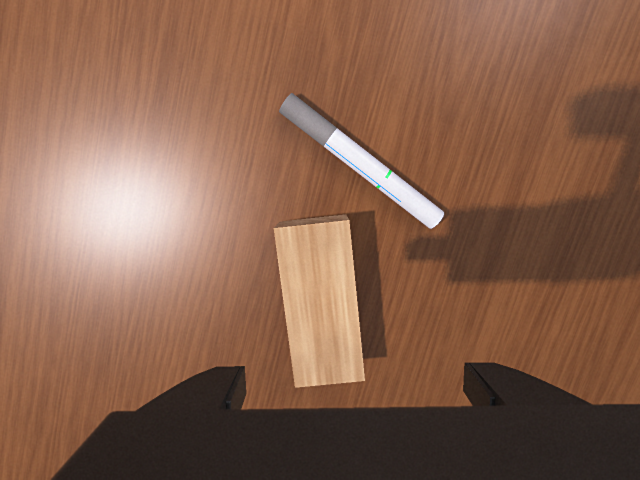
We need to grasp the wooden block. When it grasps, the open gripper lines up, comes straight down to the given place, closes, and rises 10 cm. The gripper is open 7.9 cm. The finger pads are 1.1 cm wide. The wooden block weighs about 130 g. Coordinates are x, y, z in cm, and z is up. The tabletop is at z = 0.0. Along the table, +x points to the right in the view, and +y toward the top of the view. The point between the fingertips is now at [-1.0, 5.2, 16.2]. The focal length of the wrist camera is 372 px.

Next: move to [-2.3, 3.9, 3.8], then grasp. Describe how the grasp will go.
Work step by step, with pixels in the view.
Open fingertips: [263, 300] and [376, 298]
Their height above the table: 3.8 cm
Way in: clear.
Between the pads: nothing. They close 0.4 cm short of it.
Answer: The fingers miss it, and close on air.

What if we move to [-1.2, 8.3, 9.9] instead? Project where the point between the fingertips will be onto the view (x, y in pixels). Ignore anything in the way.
[340, 255]

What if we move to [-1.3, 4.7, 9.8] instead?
[338, 321]
